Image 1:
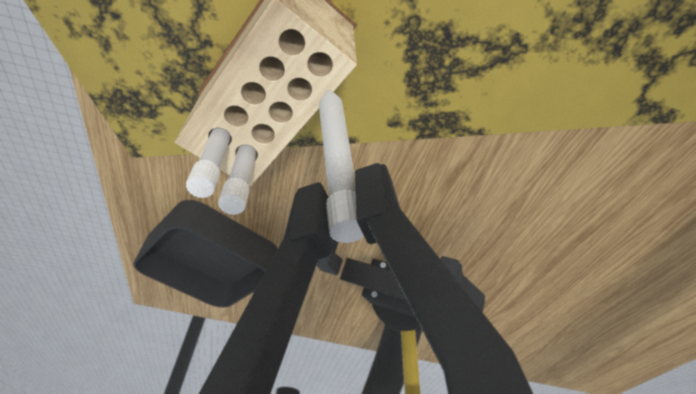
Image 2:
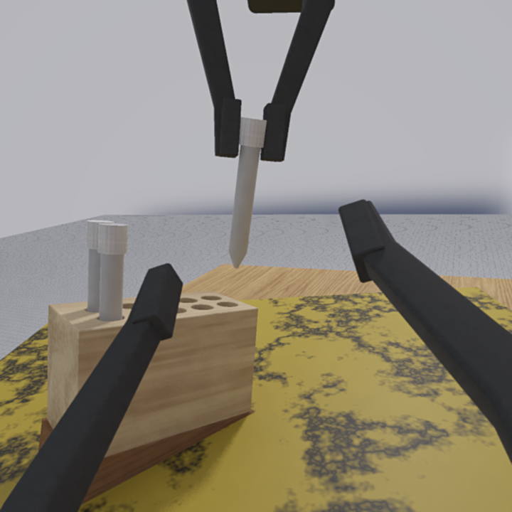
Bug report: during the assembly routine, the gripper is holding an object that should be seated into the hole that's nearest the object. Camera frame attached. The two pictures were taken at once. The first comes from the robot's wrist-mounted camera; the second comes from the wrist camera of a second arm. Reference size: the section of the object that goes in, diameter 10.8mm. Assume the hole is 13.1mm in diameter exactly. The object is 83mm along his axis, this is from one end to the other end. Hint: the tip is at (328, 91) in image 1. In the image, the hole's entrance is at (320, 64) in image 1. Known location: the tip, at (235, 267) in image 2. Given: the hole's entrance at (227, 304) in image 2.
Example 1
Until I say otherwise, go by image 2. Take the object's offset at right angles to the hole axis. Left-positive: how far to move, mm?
3.6 mm
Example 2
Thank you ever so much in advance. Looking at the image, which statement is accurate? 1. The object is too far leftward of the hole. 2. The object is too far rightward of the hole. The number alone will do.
2
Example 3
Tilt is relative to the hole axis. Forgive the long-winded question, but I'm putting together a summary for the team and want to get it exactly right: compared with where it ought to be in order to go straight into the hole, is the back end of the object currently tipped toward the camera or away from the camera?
Toward
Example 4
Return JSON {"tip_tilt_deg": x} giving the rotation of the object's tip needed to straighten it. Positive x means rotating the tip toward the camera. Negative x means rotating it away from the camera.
{"tip_tilt_deg": 11}
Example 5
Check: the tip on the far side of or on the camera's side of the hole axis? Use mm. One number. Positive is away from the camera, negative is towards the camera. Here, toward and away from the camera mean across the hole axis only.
-4.9
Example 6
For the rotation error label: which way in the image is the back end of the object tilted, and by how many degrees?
Right, 3°
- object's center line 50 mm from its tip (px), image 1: (339, 165)
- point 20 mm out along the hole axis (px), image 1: (318, 81)
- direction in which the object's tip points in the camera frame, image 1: [-0.11, -0.75, 0.65]
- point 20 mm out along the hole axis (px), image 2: (229, 271)
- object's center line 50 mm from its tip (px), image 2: (246, 181)
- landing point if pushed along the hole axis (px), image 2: (233, 306)
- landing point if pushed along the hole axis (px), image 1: (329, 72)
